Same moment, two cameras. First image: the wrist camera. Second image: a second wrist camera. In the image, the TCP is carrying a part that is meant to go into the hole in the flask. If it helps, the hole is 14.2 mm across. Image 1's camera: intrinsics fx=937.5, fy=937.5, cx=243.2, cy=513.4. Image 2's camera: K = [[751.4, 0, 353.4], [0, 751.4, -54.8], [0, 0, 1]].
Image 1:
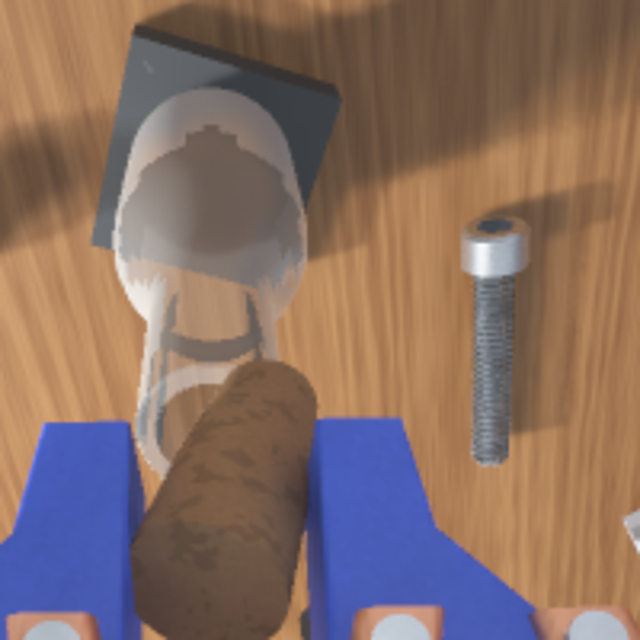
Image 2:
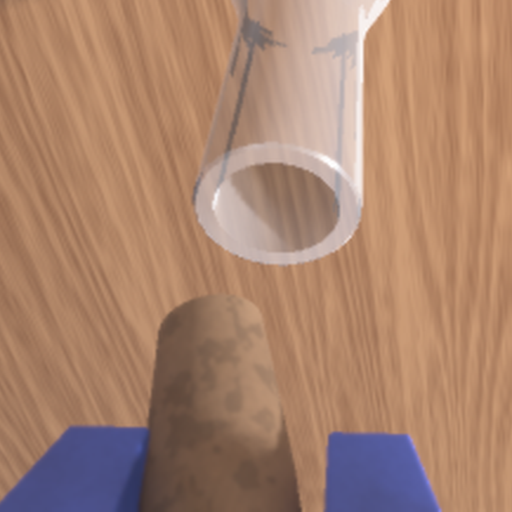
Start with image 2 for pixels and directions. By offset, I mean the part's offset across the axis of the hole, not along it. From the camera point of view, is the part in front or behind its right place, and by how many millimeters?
Behind, 10 mm

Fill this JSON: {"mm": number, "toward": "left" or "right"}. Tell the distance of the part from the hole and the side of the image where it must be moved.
{"mm": 5, "toward": "right"}

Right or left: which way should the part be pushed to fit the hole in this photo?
It should be pushed to the right.

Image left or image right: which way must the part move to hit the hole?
Image right

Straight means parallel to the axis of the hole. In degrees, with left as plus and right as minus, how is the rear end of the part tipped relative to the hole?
-13°
